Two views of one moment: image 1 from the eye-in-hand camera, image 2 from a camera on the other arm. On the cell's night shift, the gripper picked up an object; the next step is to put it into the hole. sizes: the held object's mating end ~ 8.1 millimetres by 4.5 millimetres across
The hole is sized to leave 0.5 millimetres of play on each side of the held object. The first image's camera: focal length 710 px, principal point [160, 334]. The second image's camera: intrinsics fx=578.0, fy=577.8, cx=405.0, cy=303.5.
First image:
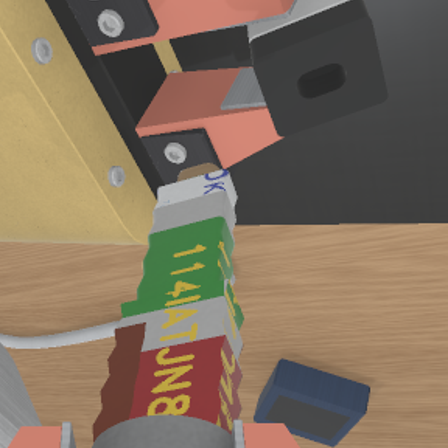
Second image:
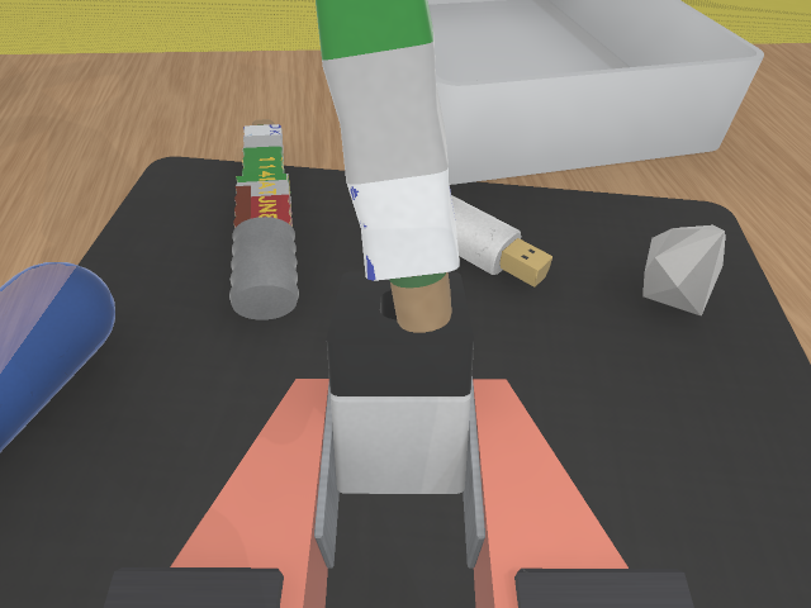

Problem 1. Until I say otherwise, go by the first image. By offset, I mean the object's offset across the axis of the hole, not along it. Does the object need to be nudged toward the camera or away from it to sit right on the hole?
Toward it

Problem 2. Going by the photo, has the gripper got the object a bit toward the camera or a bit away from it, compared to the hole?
A bit away from the camera, 6.9 mm.

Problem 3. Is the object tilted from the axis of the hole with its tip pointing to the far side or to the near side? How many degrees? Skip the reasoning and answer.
far side, 8°

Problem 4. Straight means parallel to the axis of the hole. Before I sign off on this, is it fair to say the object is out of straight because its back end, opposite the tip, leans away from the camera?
No

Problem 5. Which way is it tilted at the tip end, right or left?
right

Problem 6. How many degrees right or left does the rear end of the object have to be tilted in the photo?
4° right.

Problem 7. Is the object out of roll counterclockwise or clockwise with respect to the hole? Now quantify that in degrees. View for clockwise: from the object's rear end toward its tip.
clockwise, 2°

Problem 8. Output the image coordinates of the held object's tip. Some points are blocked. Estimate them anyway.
[199, 176]

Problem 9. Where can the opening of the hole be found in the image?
[321, 81]

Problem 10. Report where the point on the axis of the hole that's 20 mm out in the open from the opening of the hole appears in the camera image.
[338, 146]

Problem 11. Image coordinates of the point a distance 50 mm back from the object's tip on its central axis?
[174, 371]

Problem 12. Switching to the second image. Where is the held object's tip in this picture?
[424, 308]

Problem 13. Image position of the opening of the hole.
[401, 303]

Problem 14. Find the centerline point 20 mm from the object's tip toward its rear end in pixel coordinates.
[385, 53]

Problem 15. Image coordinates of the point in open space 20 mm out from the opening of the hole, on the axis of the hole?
[400, 149]

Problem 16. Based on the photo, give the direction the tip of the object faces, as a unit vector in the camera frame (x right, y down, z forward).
[0.15, 0.87, 0.48]

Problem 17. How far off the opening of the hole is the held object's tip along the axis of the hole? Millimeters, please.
12.0 mm

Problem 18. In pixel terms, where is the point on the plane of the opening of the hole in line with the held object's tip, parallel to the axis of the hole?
[423, 422]

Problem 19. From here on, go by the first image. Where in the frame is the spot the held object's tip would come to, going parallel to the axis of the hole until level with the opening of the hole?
[198, 137]
